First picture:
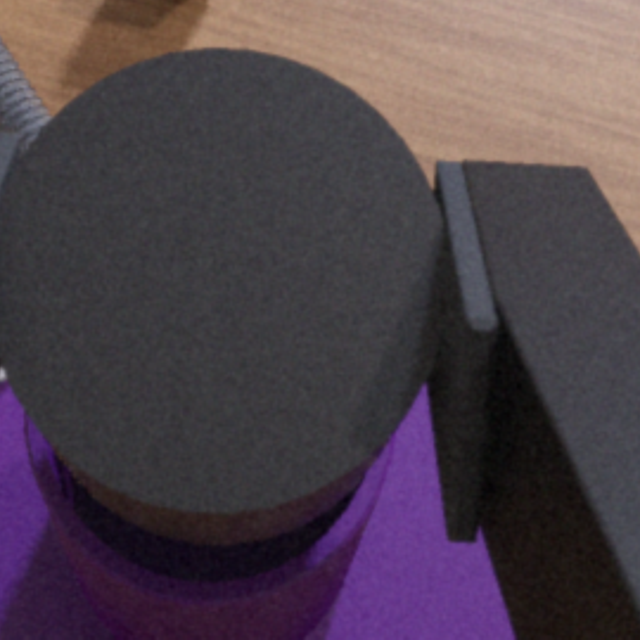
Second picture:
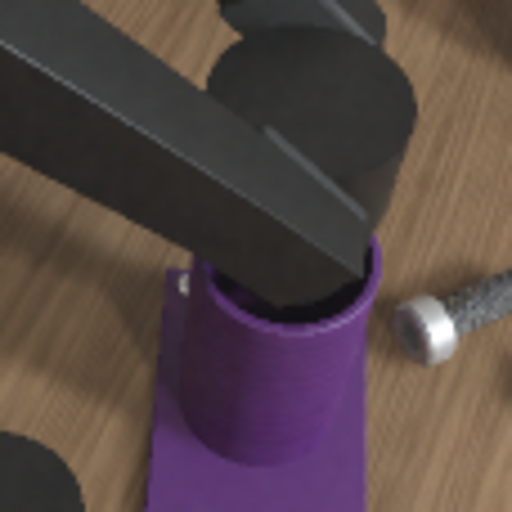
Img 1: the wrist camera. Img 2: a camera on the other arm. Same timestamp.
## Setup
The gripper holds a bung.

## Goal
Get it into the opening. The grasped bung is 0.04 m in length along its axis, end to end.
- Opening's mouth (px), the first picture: (210, 396)
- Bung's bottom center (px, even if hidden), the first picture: (222, 393)
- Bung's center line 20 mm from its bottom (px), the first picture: (220, 336)
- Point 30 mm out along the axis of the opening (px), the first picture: (210, 296)
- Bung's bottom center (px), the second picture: (288, 251)
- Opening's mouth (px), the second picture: (288, 251)
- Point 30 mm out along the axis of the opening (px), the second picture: (309, 144)
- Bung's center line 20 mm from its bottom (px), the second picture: (299, 180)
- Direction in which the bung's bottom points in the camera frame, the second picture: [-0.01, 0.52, 0.86]
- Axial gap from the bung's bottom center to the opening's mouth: 1.7 mm
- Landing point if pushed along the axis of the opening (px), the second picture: (287, 256)
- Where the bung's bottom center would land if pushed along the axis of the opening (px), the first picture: (222, 398)

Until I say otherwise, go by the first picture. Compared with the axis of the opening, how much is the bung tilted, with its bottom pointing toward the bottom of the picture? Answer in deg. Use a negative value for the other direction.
-2

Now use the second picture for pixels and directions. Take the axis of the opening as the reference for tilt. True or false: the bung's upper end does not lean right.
true

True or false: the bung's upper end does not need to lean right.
false
